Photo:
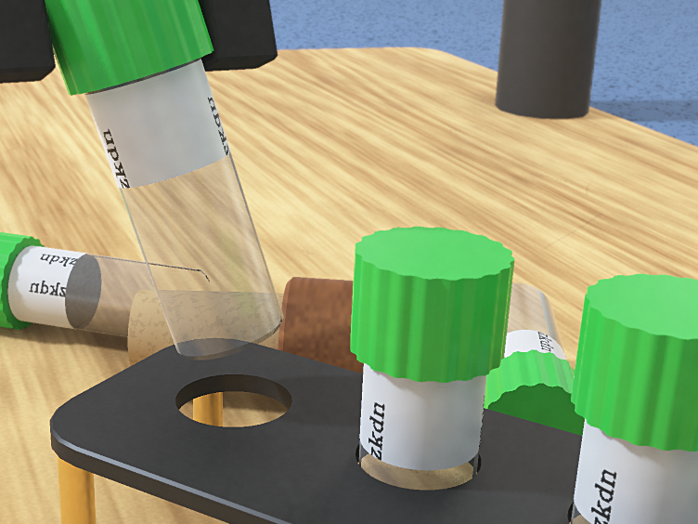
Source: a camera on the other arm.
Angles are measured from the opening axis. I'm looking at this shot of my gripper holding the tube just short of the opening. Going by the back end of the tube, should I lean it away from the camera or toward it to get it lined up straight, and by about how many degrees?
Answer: Toward the camera, 6°
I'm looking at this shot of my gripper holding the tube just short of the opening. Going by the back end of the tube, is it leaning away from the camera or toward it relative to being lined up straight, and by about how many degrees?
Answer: Away from the camera, 6°
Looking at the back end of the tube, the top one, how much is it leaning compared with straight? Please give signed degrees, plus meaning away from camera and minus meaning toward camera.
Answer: +6°
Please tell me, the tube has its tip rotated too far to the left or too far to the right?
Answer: Too far to the right.
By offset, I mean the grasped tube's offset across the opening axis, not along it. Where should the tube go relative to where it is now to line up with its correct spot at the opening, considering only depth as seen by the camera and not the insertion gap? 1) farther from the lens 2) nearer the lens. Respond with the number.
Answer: 2
